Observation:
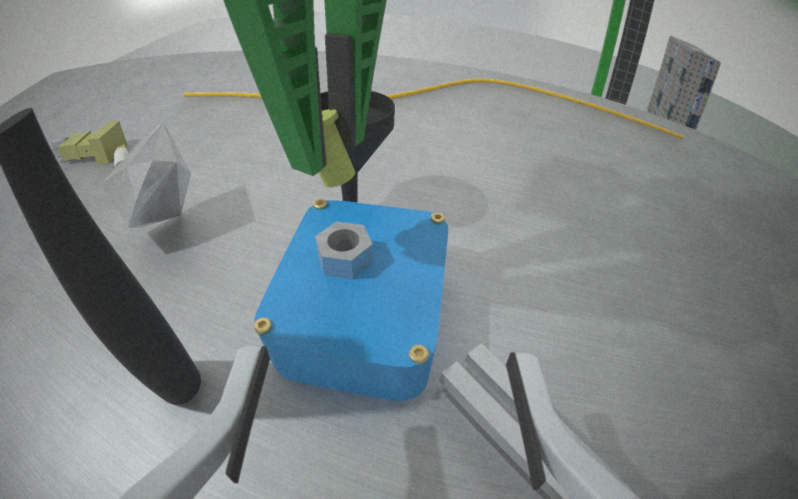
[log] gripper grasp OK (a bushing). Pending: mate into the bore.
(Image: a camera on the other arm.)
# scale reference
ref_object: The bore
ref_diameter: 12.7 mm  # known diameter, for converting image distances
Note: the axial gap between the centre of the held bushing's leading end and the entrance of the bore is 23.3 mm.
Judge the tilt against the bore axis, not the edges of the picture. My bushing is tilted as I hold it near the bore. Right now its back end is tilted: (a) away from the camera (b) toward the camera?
a

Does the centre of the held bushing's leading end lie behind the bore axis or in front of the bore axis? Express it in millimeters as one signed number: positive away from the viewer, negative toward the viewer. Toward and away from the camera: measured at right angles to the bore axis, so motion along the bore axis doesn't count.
8.2

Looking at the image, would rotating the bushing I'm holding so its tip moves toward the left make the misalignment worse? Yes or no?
No

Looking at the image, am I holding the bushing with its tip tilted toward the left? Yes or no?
No

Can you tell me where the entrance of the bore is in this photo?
[343, 240]

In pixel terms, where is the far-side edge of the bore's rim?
[342, 229]

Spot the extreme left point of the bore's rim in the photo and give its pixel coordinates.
[327, 241]

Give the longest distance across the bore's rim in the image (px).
33 px

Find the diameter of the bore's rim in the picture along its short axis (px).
22 px

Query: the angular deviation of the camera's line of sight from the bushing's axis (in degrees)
67°

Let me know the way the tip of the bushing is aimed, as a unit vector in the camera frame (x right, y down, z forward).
[0.30, 0.75, 0.59]

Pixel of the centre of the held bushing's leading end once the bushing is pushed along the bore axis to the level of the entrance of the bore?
[343, 226]

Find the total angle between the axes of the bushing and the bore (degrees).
20°
